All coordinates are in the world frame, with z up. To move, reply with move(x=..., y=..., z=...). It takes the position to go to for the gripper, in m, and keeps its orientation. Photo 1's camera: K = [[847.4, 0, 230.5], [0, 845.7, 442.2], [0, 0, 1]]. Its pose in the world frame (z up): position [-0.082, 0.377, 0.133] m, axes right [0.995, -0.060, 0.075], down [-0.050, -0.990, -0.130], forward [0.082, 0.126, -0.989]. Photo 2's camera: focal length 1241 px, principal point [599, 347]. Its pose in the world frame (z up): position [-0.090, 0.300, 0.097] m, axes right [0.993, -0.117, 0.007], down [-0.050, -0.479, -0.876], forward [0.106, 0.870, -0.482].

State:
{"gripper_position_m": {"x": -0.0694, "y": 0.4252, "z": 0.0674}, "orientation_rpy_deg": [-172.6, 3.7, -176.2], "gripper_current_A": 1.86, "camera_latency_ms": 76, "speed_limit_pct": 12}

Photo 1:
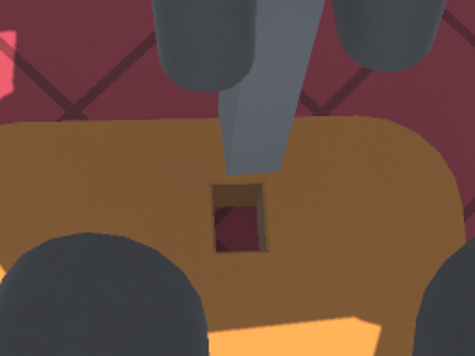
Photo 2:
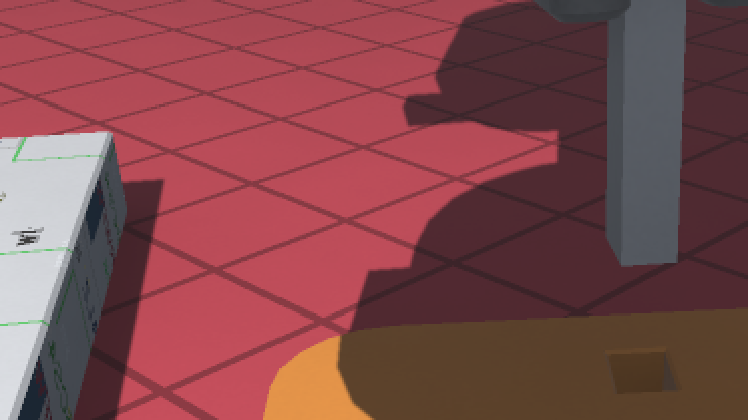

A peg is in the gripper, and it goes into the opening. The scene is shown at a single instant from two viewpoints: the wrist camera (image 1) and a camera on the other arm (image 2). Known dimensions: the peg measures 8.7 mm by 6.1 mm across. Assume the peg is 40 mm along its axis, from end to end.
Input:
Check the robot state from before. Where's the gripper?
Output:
{"x": -0.0694, "y": 0.4252, "z": 0.0674}

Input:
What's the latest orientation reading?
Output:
[-172.6, 3.7, -176.2]

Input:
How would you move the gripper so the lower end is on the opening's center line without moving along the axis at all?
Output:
move(x=-0.0696, y=0.4211, z=0.0674)
